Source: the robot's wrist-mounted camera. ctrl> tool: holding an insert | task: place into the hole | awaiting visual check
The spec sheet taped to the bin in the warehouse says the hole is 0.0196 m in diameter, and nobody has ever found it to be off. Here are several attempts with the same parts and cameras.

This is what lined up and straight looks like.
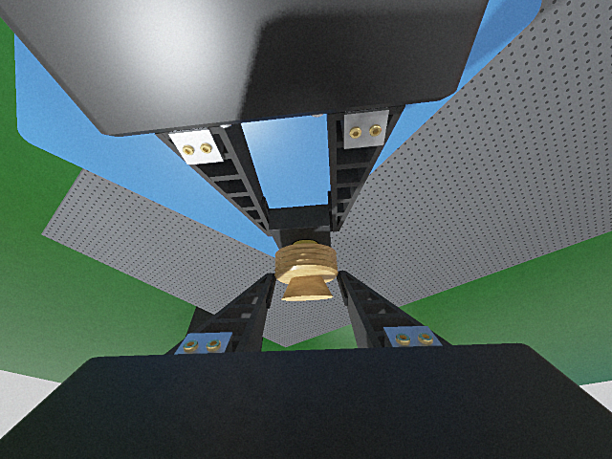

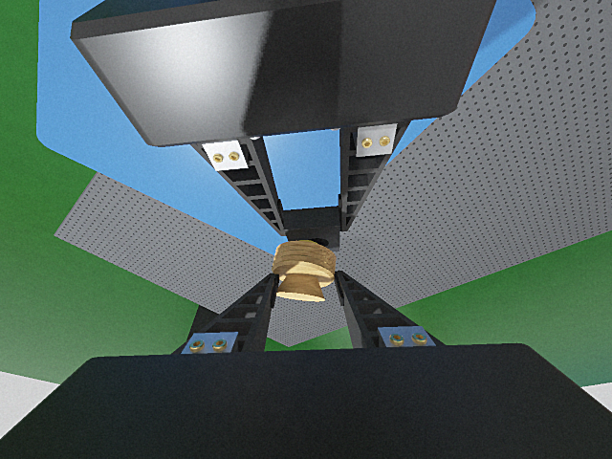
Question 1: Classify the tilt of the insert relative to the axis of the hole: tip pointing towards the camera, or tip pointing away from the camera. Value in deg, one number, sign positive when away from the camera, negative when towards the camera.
+4.9
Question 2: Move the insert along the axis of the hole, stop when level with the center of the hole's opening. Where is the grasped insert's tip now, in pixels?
(307, 238)
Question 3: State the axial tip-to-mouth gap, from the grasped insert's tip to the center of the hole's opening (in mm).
6.4 mm

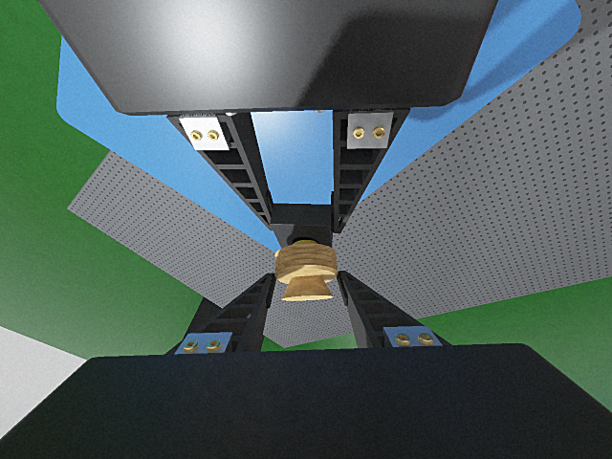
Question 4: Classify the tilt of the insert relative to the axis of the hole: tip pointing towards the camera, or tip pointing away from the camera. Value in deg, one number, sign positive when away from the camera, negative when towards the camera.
-0.6
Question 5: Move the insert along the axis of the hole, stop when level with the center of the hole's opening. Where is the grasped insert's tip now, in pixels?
(305, 243)
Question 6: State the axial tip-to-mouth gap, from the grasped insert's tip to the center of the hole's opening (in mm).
1.7 mm

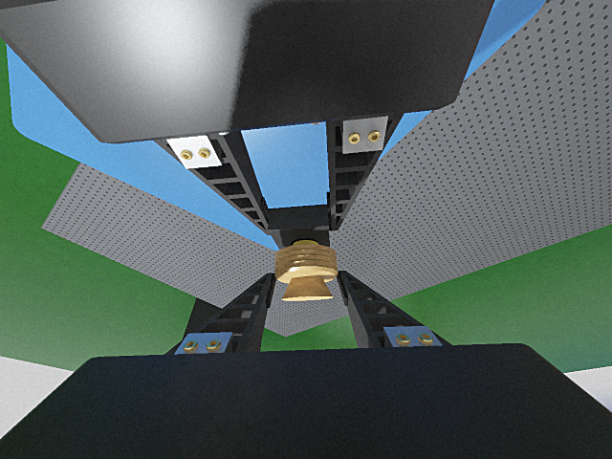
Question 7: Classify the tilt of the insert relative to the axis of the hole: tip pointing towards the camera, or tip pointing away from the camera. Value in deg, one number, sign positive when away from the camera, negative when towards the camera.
+0.5
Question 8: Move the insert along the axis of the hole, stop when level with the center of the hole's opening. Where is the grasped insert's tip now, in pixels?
(305, 242)
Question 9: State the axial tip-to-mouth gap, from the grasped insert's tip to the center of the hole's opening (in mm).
1.8 mm

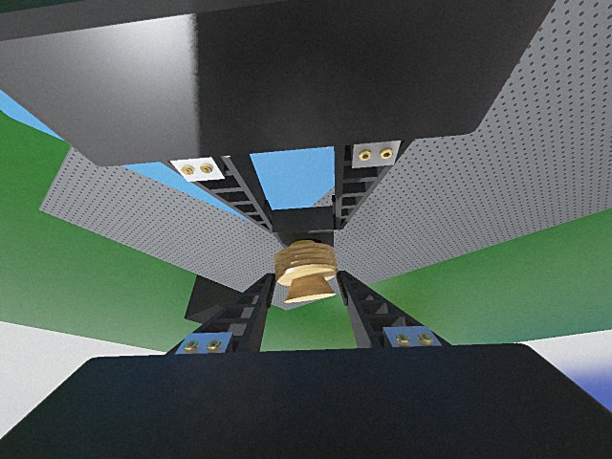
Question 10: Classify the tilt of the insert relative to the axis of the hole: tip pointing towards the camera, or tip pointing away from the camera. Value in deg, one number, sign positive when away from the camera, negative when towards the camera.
+8.6
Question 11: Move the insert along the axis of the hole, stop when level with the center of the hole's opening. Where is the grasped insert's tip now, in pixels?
(302, 242)
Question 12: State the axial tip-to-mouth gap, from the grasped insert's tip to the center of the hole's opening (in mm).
2.1 mm

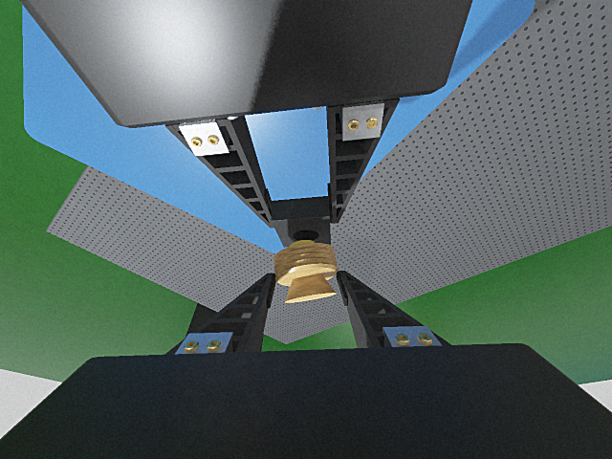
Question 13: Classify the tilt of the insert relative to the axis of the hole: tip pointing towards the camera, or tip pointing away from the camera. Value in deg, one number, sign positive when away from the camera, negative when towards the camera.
+0.3
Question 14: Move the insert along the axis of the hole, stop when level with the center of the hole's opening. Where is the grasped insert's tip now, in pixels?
(302, 233)
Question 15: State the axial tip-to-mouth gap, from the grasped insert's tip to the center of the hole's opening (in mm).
9.2 mm

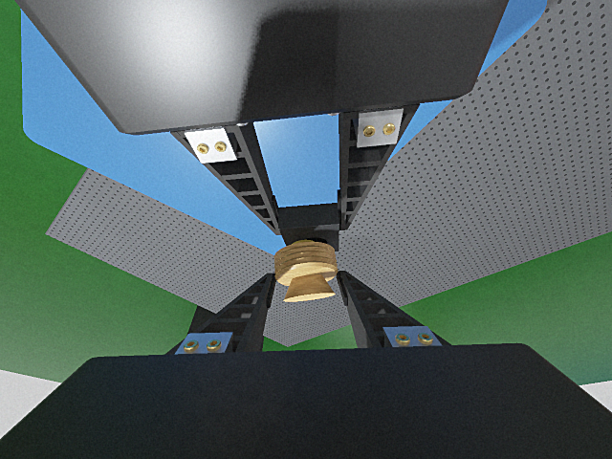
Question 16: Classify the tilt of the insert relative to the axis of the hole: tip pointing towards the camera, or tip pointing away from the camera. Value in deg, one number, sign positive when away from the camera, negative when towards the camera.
+2.9
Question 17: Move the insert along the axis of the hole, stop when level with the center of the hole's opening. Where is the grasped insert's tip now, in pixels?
(303, 243)
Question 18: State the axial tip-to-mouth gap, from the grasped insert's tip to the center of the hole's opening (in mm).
1.4 mm

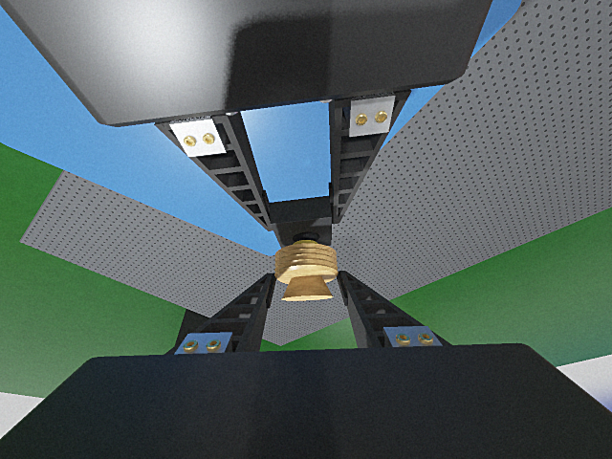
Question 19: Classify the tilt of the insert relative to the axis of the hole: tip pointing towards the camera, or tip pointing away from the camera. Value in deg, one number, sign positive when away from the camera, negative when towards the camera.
+0.5
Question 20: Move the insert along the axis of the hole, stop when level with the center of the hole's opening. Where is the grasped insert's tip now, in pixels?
(304, 239)
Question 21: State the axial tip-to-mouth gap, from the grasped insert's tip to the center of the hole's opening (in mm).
4.1 mm
